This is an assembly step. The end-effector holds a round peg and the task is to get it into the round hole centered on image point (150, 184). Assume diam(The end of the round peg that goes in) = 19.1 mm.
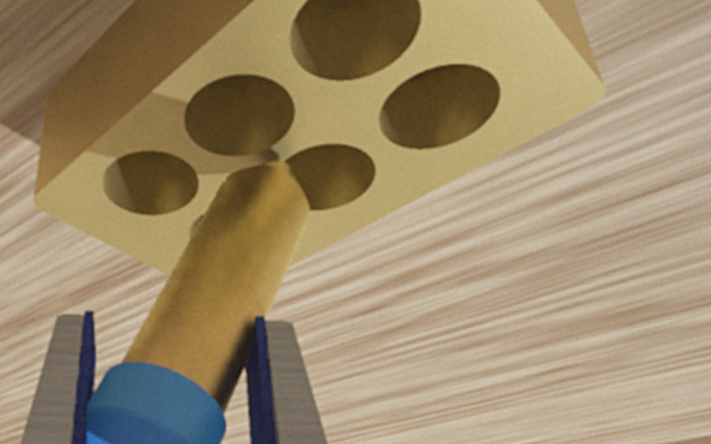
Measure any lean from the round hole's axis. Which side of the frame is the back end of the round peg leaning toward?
Left
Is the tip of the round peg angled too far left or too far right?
Too far right
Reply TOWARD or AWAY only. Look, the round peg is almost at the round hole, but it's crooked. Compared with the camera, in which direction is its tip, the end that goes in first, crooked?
AWAY
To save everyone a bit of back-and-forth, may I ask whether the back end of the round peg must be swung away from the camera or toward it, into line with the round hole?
Away
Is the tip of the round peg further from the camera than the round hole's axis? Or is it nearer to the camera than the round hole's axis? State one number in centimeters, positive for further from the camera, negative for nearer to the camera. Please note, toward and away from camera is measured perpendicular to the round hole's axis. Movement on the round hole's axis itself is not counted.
-0.5
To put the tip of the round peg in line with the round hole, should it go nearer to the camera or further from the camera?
further
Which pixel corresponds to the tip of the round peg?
(279, 172)
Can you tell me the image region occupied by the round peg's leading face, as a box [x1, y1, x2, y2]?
[265, 160, 294, 184]
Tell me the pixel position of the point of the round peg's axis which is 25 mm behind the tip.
(240, 252)
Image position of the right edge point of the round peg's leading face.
(294, 175)
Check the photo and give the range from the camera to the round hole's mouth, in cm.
16.5 cm
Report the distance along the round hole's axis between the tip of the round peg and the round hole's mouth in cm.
0.2 cm
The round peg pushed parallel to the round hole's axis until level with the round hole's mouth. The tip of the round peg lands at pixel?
(279, 164)
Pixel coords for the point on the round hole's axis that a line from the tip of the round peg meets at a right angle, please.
(150, 192)
